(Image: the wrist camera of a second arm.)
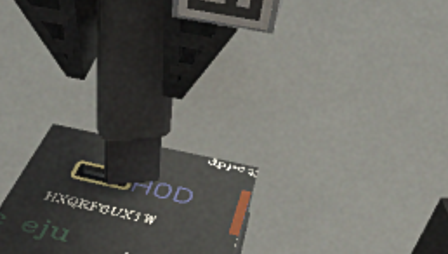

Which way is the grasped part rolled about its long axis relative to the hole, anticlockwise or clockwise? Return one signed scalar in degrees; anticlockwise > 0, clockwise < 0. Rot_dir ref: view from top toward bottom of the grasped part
26.9
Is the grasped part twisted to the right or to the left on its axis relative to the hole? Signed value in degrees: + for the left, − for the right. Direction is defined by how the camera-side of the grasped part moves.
-26.9
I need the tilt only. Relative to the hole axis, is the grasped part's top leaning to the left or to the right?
left
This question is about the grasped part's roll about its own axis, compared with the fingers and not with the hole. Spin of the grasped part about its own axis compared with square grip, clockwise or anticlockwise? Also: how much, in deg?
26.6° anticlockwise
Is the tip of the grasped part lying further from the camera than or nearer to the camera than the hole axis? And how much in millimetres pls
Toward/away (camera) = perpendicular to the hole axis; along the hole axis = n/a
6.9 mm nearer
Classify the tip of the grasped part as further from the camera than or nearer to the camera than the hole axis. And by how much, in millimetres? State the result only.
6.9 mm nearer
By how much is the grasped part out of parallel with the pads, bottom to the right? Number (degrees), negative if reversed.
4.6
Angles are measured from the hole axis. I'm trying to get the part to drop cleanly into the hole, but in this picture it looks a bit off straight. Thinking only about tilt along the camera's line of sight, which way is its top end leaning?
Away from the camera
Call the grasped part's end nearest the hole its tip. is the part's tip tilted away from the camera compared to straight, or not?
no
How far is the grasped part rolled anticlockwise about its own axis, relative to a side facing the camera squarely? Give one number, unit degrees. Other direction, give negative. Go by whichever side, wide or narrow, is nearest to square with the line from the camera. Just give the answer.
12.1
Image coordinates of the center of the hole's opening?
[102, 175]
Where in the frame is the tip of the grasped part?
[131, 178]
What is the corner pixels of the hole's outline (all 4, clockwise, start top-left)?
[80, 163], [131, 174], [125, 187], [73, 175]
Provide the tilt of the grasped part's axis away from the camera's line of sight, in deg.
60.6
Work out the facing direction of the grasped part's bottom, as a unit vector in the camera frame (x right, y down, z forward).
[0.02, 0.81, 0.58]
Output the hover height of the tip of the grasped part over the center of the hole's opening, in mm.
4.9
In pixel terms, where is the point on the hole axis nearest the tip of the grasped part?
[103, 158]
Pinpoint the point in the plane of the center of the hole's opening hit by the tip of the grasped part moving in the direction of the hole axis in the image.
[129, 195]
